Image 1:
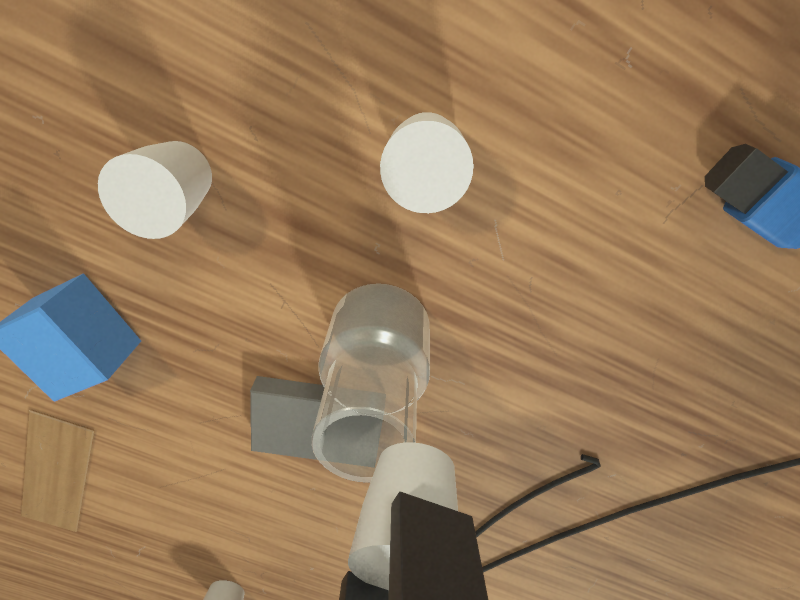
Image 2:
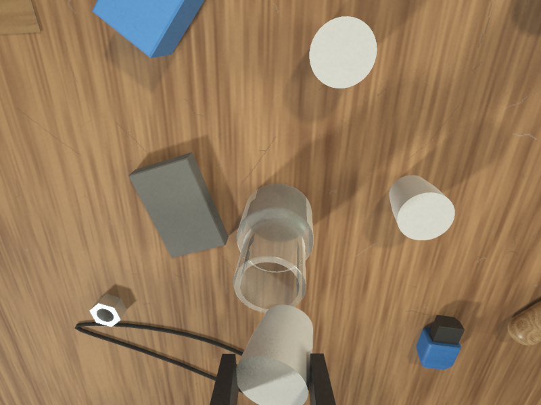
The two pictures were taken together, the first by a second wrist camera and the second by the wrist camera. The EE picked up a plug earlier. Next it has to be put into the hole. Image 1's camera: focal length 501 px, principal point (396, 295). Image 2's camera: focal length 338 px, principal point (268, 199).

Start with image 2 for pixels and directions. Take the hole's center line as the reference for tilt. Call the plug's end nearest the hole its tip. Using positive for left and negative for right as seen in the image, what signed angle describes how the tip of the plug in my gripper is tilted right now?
-11°
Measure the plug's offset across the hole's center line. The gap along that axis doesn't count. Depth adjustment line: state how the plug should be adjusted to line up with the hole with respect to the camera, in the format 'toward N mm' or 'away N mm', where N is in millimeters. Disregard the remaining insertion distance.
toward 13.1 mm
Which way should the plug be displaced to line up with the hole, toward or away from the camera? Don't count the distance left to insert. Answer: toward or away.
toward
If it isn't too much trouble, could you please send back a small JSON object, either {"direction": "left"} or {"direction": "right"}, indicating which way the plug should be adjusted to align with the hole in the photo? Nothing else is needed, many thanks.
{"direction": "left"}
